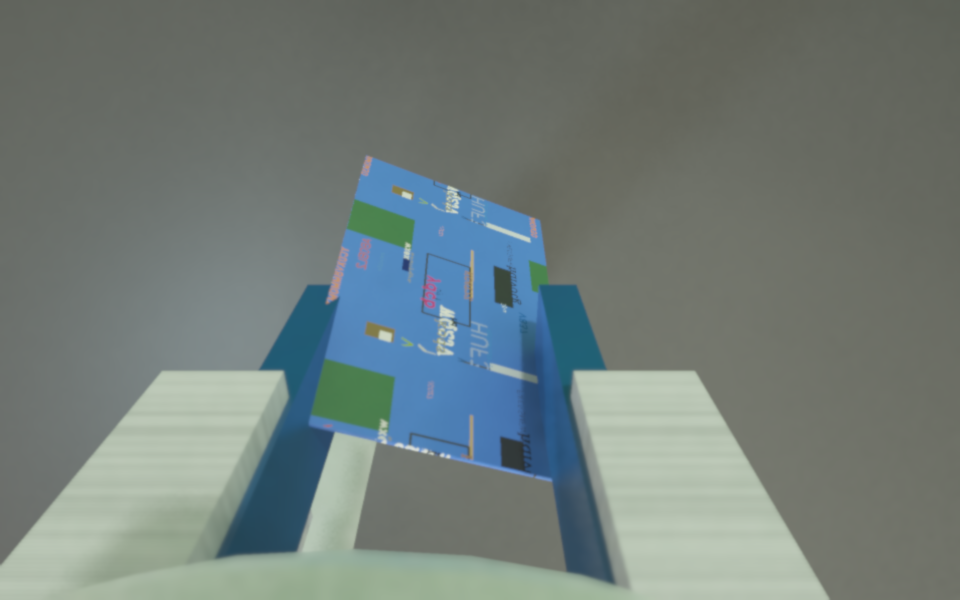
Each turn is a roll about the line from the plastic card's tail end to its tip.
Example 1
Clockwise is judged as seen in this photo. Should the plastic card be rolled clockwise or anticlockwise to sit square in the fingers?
anticlockwise
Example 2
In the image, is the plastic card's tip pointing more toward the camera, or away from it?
away
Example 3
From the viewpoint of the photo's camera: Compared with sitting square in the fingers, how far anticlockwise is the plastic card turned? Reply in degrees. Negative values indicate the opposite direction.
-24
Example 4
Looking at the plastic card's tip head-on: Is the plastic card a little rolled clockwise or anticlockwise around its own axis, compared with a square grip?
anticlockwise
